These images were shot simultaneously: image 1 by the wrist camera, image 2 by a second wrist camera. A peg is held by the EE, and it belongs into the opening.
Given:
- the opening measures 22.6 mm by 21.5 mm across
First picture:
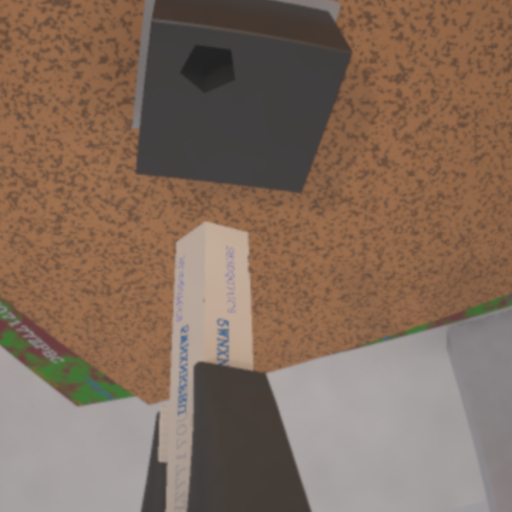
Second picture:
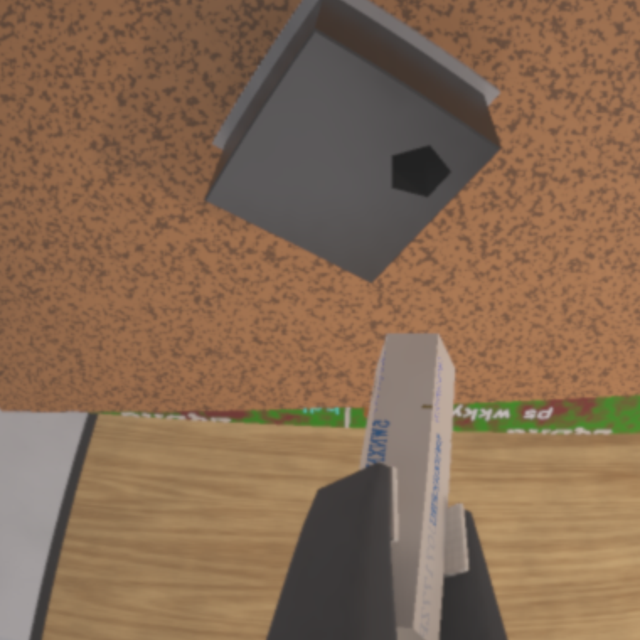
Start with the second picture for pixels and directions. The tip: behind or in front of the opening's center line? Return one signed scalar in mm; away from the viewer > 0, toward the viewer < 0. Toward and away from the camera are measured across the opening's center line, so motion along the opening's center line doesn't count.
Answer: -4.2
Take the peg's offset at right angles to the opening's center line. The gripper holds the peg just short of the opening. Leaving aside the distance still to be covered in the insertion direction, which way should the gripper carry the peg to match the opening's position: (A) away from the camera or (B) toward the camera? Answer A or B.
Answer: A
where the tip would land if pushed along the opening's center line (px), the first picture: (206, 82)
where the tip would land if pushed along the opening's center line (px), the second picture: (403, 163)
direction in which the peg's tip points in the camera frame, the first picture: [0.01, -0.84, 0.54]
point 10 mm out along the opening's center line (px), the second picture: (420, 187)
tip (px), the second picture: (414, 358)
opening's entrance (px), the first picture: (209, 68)
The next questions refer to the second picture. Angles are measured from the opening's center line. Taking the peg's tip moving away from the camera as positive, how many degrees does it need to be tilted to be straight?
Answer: -6°
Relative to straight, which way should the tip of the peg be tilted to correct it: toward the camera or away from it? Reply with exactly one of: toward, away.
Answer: toward
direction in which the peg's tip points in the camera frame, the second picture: [0.11, -0.69, 0.72]
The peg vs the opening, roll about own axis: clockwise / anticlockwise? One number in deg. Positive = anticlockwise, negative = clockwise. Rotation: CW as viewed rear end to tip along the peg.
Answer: -13
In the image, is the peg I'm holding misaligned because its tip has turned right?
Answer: Yes
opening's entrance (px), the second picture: (418, 171)
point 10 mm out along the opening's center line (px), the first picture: (209, 79)
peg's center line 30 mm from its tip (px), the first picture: (214, 345)
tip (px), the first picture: (214, 243)
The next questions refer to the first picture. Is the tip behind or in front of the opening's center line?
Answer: behind
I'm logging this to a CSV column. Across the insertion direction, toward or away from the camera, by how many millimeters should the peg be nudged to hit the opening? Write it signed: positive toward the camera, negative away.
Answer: 6.5
